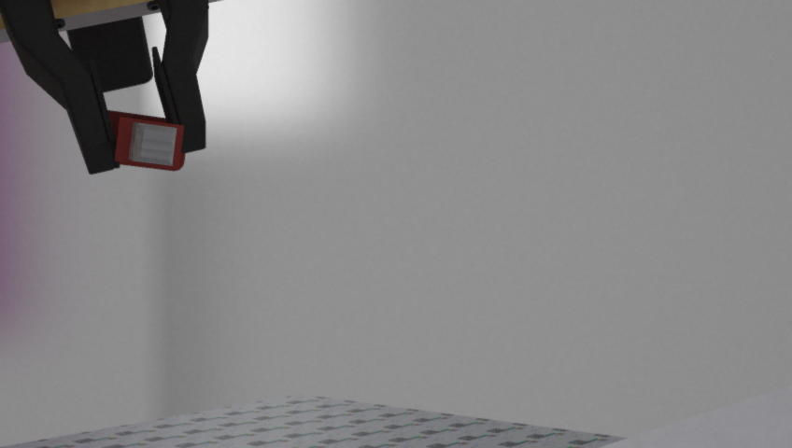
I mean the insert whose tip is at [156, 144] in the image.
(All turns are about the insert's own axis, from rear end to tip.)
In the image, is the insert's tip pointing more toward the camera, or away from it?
toward

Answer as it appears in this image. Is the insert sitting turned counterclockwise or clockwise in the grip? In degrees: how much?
clockwise, 20°

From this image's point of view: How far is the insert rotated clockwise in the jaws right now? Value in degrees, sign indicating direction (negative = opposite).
20

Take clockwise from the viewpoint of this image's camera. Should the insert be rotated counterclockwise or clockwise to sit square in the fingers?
counterclockwise
